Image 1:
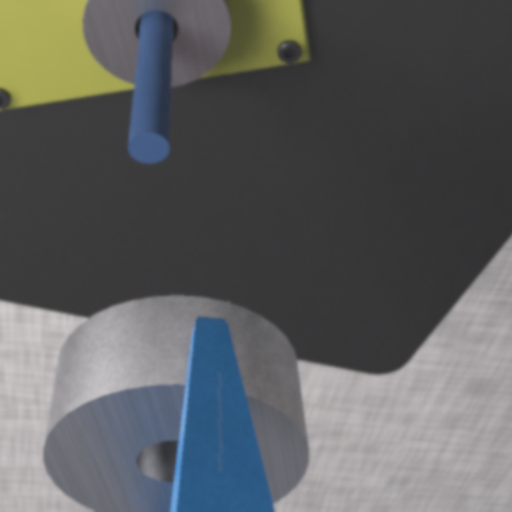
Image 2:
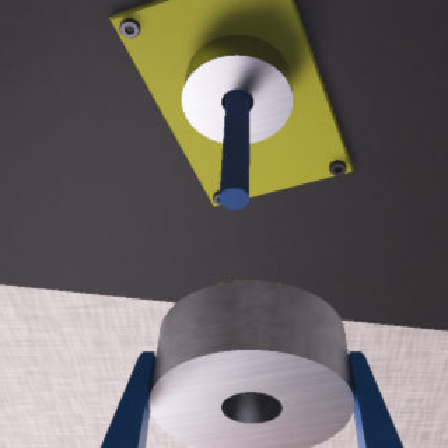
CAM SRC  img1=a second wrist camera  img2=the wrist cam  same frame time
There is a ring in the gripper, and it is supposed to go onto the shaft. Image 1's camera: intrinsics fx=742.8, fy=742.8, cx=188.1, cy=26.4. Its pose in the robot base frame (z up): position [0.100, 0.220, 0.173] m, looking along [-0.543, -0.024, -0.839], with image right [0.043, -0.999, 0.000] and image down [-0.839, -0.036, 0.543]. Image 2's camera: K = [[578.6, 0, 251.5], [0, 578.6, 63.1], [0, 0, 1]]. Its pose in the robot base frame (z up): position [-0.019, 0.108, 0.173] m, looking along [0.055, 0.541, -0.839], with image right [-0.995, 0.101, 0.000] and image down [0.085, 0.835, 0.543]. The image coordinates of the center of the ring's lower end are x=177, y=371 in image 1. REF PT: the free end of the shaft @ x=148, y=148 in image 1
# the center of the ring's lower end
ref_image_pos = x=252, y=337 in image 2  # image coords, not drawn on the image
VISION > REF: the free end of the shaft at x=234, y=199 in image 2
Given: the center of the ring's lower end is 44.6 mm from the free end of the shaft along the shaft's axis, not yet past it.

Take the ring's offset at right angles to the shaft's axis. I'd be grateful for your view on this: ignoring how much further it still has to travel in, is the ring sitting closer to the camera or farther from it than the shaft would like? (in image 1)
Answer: farther

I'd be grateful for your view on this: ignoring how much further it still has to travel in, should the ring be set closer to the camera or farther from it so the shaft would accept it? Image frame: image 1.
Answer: closer
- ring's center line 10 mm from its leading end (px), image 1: x=176, y=436
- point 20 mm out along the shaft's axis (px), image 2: x=232, y=259
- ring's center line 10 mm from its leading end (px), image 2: x=251, y=388
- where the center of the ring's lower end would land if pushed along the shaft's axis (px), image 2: x=252, y=180
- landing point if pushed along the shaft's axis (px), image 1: x=180, y=169

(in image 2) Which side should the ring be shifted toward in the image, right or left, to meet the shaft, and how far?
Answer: Left, 4.8 mm
